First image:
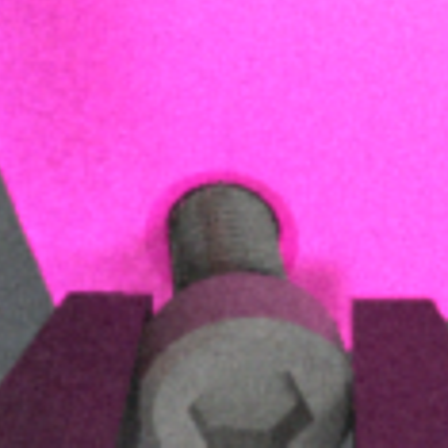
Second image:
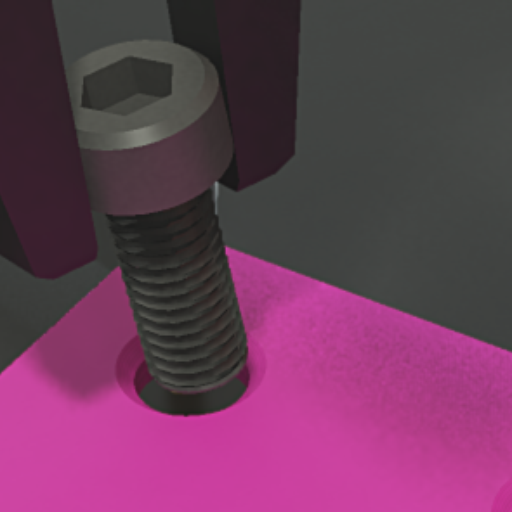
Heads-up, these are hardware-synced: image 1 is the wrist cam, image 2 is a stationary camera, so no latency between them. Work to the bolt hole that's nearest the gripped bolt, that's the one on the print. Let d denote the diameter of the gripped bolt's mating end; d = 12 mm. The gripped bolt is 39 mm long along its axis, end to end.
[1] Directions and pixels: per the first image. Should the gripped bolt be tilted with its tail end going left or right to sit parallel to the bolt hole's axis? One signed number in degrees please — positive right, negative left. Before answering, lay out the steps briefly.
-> Tip at [221, 231]
30 mm back along its center line: [242, 365]
If it were straight, that would be at [199, 345]
The difference has a component of 45.8 px right
At about 11.28 px/mm, that's 45.8 / 11.28 = 4.1 mm
Its tail end leans asin(4.1 / 30) = 8° that way, so its tip points left
=> -8
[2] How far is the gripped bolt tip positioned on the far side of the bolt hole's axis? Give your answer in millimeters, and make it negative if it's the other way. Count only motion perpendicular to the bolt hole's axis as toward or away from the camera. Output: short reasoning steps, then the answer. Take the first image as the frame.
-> The first image: tip at [221, 231], bolt hole at [221, 240]
The second image: tip at [199, 360], bolt hole at [190, 365]
Let g be the gap along the axis, d the offset away from the first image's camera, and s the offset to the right in the first image
s ≈ -0.2 mm
In the first image it looks -1.1 mm out along the axis: 0.37 g + 0.93 d = -1.1
In the second image it looks 0.5 mm out along the axis: 0.76 g + 0.59 d - 0.27 s = 0.5
Solving: g = 2.2 mm, d = -2.0 mm
=> -2.0
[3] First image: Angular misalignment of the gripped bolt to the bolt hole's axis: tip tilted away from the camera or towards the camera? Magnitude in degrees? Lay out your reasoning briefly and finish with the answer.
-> Tip at [221, 231]
30 mm back along its center line: [242, 365]
If it were straight, that would be at [199, 345]
The difference has a component of 13.3 px away from the camera
At about 9.41 px/mm, that's 13.3 / 9.41 = 1.4 mm
Its tail end leans asin(1.4 / 30) = 3° that way, so its tip points towards the camera
=> towards, 3°
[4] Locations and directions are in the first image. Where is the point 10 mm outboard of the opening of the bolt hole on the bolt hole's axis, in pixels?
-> [215, 273]
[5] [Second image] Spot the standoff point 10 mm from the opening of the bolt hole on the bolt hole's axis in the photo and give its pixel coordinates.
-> [186, 299]
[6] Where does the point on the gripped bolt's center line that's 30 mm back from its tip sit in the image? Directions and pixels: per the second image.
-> [144, 152]
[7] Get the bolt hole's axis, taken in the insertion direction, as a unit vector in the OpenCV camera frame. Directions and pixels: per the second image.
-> [-0.01, 0.74, 0.67]
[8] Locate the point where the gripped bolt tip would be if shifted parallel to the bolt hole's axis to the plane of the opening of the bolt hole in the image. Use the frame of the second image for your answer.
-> [200, 375]
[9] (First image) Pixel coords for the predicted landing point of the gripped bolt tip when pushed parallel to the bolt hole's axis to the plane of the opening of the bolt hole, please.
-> [222, 224]
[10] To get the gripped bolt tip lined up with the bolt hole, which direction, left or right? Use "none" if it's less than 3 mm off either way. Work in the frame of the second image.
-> none
